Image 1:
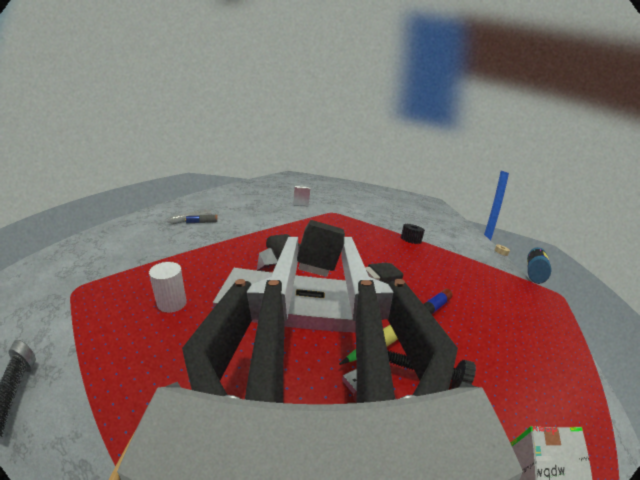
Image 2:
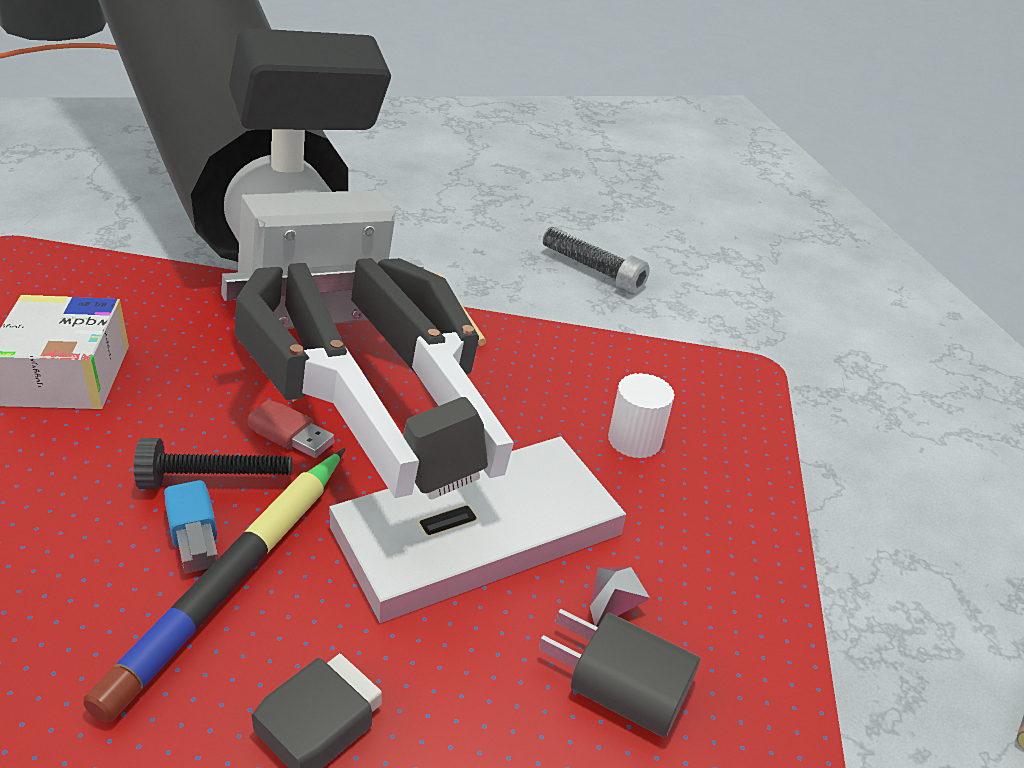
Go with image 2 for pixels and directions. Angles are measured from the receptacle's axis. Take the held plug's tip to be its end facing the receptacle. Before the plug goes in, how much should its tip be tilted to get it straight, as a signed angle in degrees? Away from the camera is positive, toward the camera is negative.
-4°
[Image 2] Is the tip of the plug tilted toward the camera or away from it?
away
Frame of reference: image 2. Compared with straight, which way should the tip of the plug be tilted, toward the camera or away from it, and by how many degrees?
Toward the camera, 4°
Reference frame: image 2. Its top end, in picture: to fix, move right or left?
right
